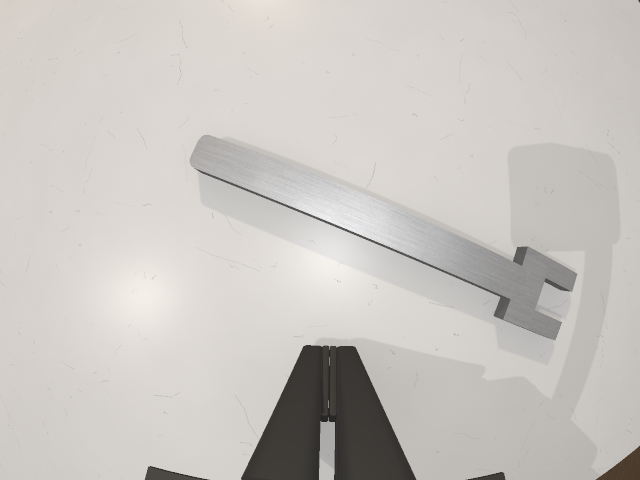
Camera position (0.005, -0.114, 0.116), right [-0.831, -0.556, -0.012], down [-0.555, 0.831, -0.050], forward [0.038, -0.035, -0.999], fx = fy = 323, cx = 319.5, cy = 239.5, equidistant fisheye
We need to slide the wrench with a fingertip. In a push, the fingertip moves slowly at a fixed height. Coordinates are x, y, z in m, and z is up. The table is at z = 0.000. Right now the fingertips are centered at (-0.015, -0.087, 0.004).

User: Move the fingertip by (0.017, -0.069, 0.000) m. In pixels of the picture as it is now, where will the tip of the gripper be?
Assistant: (395, 162)

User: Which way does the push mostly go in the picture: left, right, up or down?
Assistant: up

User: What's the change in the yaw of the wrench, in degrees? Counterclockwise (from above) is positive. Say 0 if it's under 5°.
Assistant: -25

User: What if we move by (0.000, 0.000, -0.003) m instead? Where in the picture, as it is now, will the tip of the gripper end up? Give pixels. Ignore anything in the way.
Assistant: (329, 347)
